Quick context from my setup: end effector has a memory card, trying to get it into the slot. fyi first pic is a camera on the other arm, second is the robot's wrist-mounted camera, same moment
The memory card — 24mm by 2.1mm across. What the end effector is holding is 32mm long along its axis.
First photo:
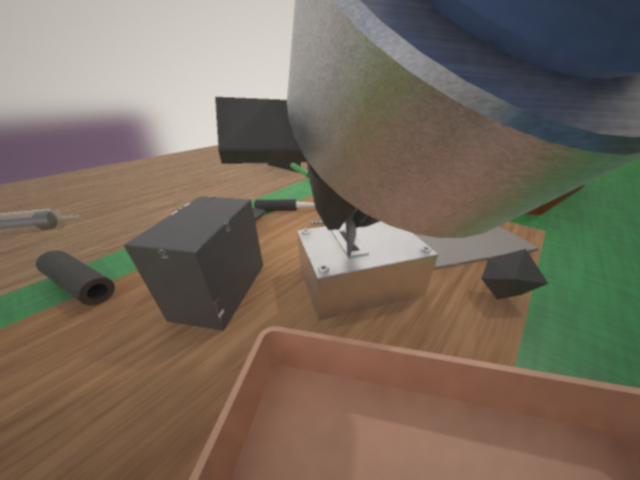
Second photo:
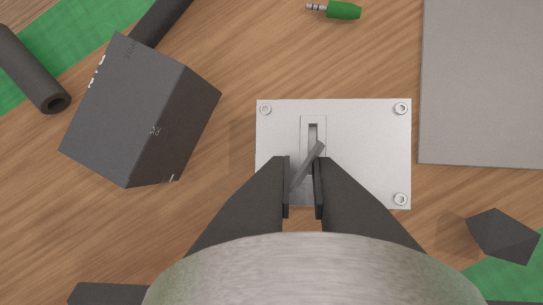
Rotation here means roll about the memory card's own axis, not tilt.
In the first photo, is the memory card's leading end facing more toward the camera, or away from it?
Away
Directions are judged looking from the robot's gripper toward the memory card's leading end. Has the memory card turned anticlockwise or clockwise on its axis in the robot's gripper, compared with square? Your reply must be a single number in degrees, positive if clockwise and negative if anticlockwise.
31.9
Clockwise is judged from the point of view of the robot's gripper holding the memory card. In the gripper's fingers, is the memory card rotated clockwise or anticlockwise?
Clockwise
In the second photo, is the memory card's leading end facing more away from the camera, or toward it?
Away
